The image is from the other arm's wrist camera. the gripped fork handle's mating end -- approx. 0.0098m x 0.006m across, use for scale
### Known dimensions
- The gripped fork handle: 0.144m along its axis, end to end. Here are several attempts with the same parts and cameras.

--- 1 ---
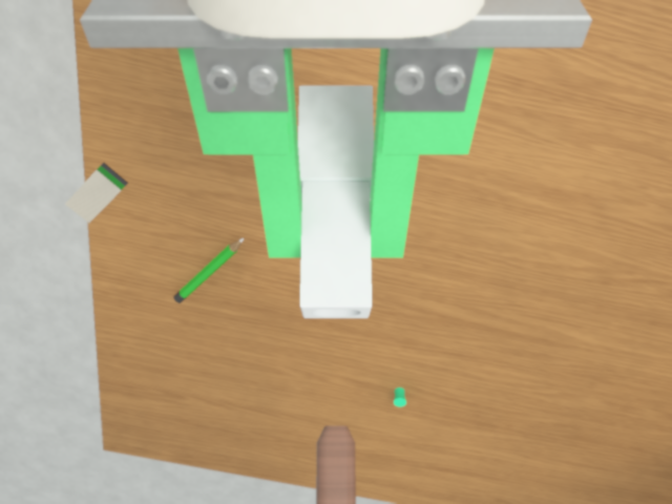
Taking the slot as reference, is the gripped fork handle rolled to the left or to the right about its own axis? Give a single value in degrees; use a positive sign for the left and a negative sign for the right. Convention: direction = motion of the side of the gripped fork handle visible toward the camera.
0
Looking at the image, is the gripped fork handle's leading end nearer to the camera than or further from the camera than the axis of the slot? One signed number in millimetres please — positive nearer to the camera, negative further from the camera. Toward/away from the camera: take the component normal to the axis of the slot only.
0.0
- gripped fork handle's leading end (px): [336, 426]
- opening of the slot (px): [335, 312]

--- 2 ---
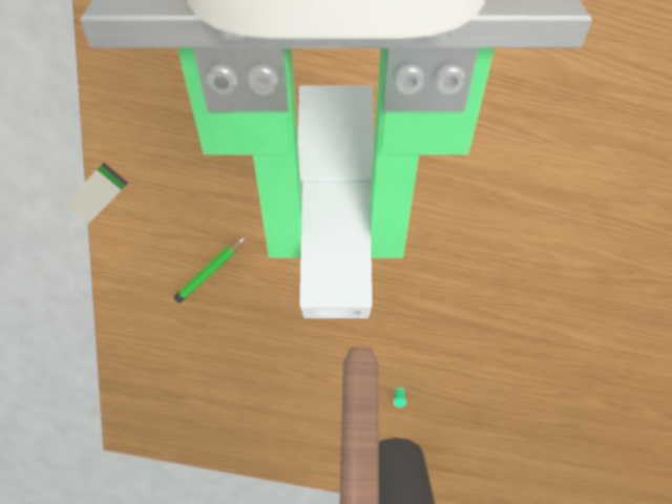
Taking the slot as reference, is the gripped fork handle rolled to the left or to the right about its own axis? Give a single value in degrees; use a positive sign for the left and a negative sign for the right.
-26
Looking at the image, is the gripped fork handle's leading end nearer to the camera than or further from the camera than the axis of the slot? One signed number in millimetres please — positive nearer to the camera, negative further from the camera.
2.5
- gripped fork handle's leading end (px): [361, 348]
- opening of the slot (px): [335, 312]

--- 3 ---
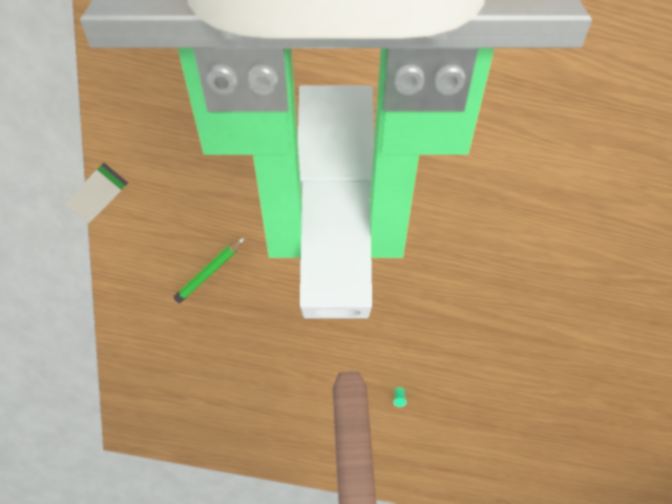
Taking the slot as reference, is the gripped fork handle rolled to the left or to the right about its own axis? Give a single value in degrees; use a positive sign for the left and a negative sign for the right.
0
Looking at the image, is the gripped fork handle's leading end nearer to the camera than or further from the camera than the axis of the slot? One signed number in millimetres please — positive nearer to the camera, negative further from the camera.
-10.4
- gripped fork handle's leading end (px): [348, 372]
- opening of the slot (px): [335, 312]

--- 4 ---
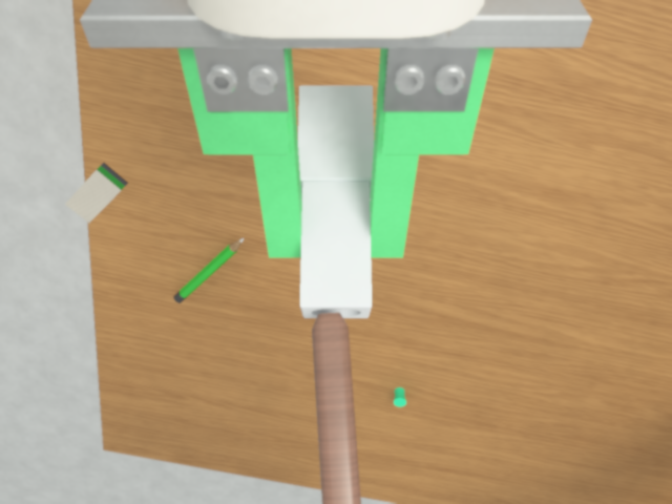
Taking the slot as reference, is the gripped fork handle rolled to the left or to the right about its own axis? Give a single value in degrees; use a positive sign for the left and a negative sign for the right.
0
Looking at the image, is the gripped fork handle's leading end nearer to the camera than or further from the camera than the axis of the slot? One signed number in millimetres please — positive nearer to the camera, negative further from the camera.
4.0
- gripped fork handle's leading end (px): [329, 313]
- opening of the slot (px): [335, 312]

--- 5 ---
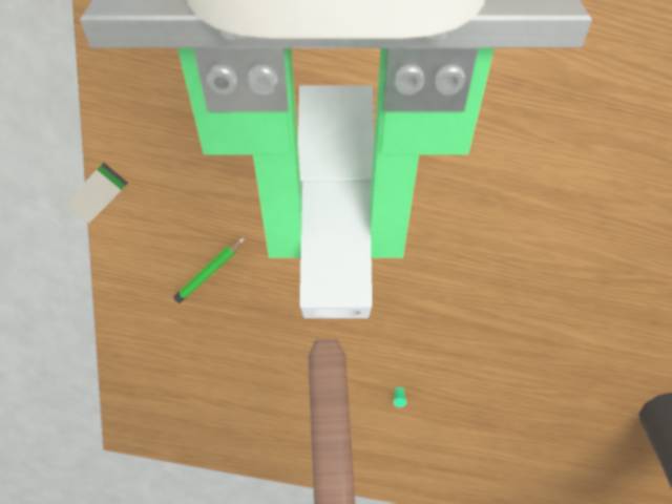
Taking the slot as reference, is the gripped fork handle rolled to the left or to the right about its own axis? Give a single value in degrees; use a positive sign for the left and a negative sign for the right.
7
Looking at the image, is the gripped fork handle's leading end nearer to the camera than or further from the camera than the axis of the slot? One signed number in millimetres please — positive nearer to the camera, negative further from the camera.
6.1
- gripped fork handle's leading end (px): [326, 340]
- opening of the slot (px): [335, 312]

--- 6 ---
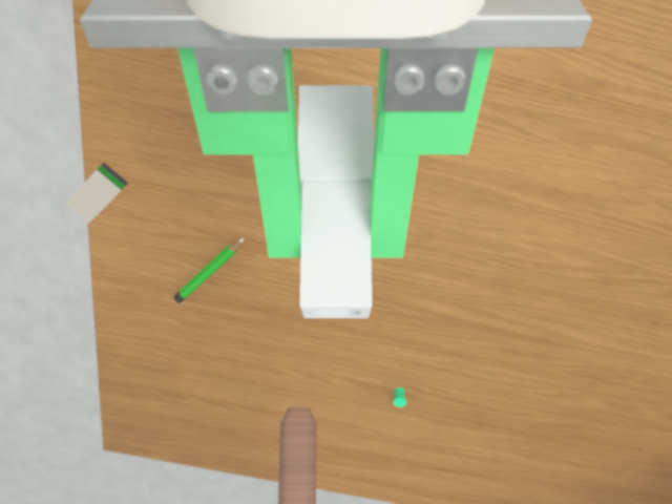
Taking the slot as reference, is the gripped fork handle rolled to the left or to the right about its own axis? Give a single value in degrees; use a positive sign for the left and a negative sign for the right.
0
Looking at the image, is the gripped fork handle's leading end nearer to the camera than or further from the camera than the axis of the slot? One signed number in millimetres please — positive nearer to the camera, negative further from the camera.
-8.3
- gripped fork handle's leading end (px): [298, 407]
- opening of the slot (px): [335, 312]

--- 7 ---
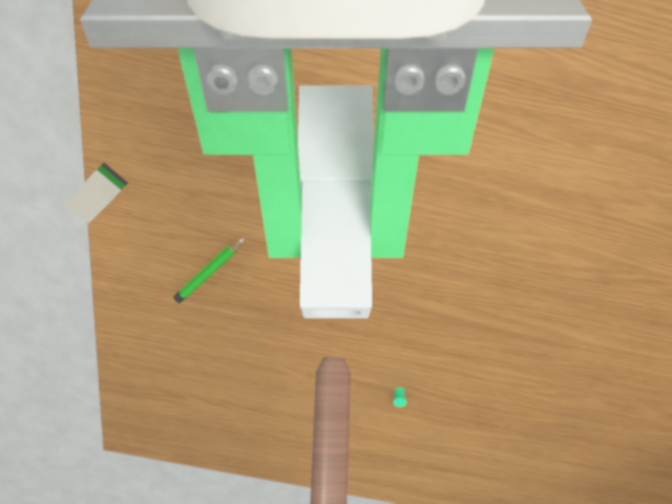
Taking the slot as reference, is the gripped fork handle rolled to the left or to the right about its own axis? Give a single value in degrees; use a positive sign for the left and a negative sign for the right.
-22
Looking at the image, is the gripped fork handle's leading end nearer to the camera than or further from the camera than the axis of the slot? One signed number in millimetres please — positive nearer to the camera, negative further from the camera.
-3.9
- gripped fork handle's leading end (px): [333, 357]
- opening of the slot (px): [335, 312]

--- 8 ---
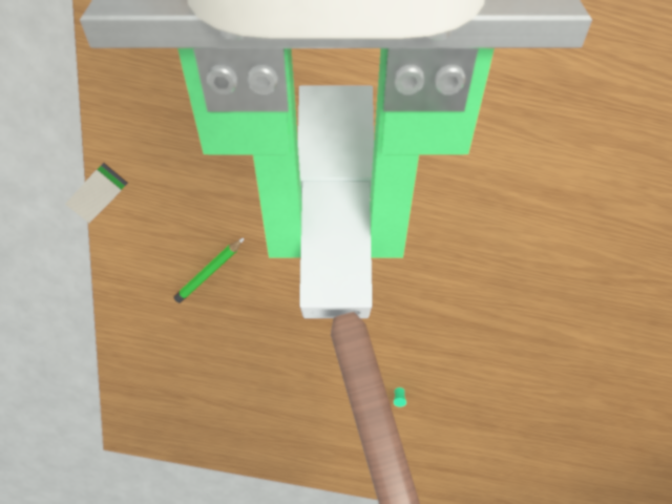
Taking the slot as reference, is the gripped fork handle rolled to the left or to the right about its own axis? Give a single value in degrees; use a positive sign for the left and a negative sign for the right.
0
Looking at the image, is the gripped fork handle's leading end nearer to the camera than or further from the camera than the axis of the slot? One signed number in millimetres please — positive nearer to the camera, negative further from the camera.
4.5
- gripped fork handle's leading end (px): [343, 314]
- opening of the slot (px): [335, 312]
